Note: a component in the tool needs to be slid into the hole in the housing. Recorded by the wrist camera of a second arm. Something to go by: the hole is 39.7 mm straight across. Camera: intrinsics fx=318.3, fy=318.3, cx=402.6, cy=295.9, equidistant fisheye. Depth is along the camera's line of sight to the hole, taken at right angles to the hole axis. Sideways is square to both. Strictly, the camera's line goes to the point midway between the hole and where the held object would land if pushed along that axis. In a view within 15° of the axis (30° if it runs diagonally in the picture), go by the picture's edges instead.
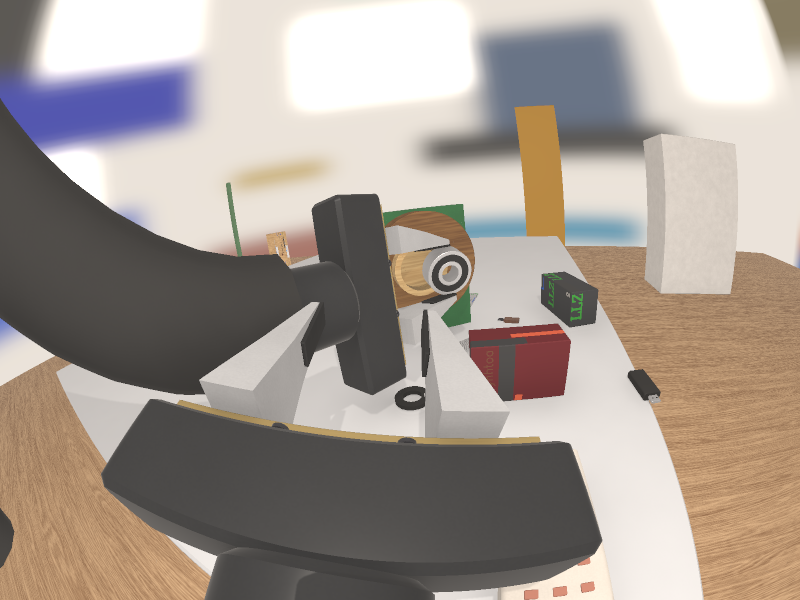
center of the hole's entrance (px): [422, 269]
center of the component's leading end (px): [443, 267]
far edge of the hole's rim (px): [440, 278]
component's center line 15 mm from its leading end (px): [450, 273]
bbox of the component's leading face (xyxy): [422, 245, 463, 287]
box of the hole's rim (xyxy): [400, 247, 442, 290]
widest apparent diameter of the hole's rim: 44 px
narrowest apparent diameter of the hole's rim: 41 px
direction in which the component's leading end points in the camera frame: [-0.27, -0.43, 0.86]
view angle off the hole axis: 21 degrees
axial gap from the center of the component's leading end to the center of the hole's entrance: 12.4 mm
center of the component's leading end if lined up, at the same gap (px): [426, 271]
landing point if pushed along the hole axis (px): [438, 264]

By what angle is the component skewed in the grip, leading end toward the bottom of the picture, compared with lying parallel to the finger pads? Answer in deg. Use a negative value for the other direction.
-18

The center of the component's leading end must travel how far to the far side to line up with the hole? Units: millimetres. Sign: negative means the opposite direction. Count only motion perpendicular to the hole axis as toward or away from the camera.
-12.2

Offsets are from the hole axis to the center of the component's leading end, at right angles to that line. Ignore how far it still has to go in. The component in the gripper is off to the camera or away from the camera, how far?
Away from the camera, 12.2 mm.
